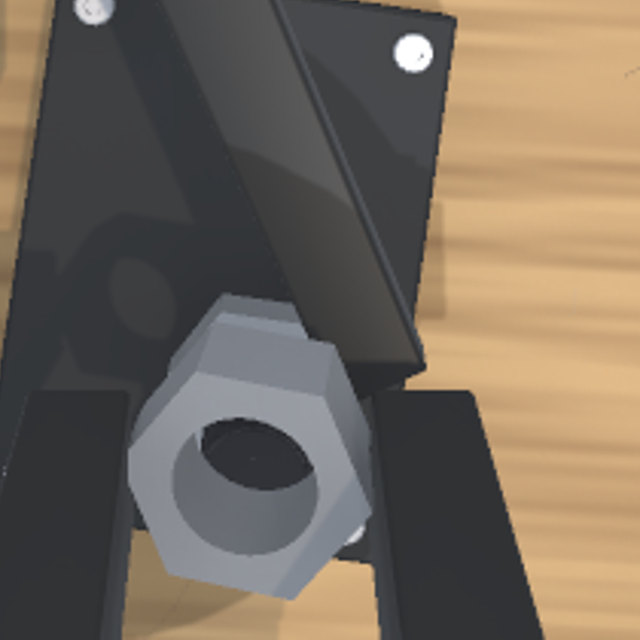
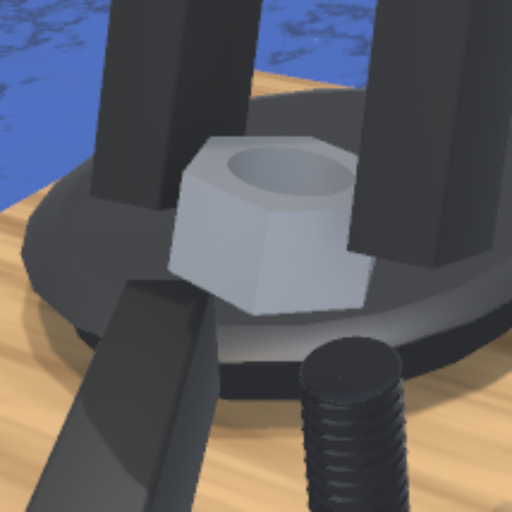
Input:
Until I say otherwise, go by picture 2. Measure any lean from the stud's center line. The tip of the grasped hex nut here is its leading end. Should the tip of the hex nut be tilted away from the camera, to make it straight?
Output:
Yes
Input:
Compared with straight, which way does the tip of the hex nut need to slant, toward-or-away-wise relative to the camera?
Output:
Away from the camera
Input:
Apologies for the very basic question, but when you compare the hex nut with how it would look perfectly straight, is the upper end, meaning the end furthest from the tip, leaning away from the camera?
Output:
Yes
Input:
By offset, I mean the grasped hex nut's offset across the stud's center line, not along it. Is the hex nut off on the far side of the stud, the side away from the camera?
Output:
No
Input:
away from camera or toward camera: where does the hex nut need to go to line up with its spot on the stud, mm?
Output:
away from camera, 9.8 mm
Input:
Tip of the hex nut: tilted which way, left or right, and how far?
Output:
13° to the left
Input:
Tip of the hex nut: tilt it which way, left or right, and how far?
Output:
13° to the right
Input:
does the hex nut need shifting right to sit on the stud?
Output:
yes
